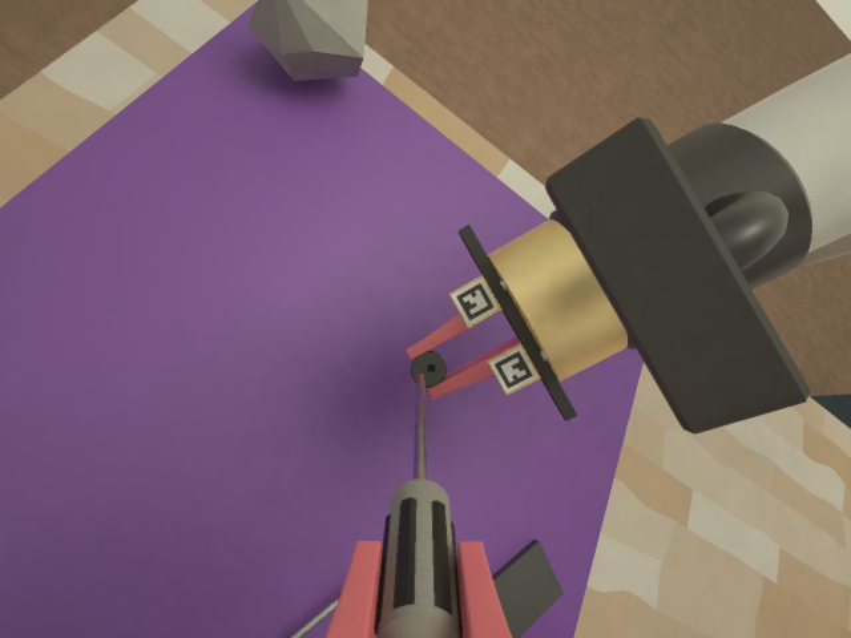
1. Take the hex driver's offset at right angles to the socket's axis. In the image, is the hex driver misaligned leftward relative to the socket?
Yes
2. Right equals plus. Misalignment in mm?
-5 mm
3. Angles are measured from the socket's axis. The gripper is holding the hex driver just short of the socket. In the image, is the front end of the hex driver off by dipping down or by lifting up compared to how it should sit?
up
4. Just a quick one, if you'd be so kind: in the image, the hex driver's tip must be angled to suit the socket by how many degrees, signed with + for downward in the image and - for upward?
+21°
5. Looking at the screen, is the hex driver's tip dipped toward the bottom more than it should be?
No
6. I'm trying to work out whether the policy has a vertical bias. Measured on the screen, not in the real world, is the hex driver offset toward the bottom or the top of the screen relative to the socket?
Bottom
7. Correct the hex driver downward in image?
No
